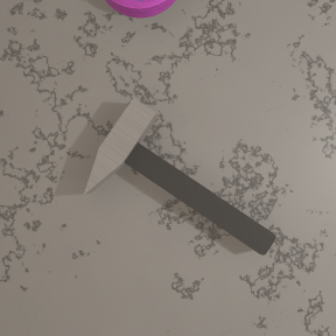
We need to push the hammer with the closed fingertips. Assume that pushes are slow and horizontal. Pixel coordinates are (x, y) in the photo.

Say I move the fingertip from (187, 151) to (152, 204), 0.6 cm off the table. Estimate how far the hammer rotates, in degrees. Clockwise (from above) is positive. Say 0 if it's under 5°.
48
